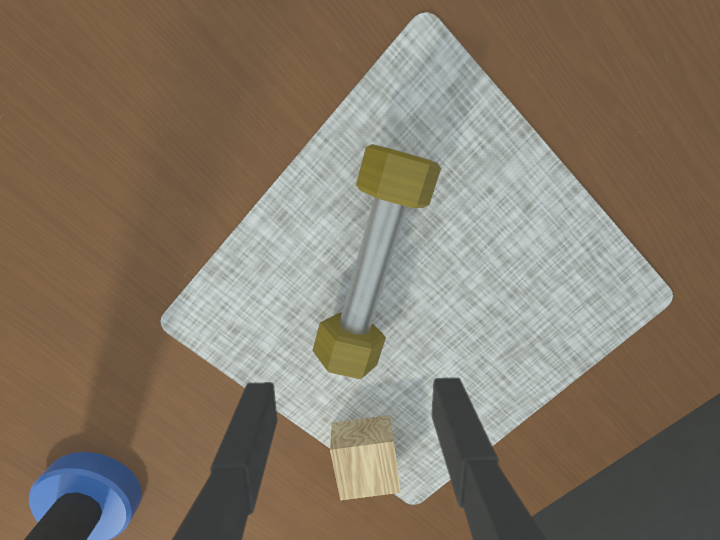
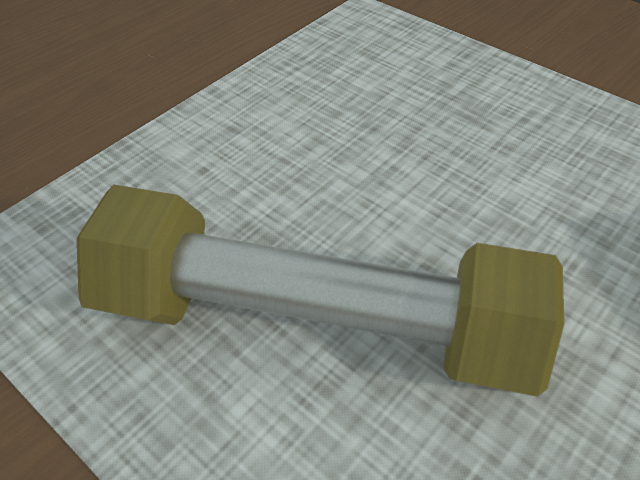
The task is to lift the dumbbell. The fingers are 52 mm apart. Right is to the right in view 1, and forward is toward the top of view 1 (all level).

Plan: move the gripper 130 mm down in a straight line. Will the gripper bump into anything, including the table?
No.
